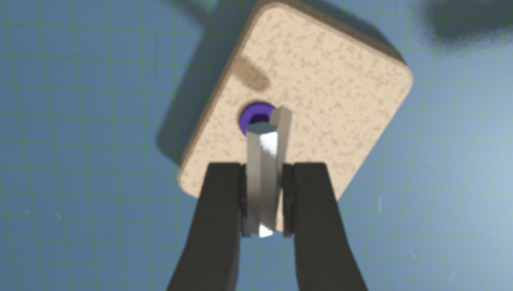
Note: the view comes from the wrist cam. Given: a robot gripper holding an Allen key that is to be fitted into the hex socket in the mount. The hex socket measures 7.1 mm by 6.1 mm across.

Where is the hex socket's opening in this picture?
[260, 123]
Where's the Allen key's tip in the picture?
[282, 115]
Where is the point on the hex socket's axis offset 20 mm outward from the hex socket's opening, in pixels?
[260, 158]
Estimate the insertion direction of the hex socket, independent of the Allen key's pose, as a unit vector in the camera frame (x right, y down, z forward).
[-0.01, -0.53, 0.85]
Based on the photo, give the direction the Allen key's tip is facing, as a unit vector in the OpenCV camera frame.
[0.10, -0.48, 0.87]
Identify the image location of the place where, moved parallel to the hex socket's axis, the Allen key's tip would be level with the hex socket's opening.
[281, 105]
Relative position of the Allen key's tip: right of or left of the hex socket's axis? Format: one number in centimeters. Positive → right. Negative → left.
0.6
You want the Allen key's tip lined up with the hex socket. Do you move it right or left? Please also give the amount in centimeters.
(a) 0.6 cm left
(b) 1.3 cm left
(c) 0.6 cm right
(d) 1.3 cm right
a
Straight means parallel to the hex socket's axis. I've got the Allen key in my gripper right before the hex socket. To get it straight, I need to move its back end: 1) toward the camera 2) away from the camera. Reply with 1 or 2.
2
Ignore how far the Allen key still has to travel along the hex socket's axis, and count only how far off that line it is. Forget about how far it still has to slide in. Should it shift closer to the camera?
No
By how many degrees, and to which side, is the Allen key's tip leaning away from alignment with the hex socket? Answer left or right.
6 degrees, right
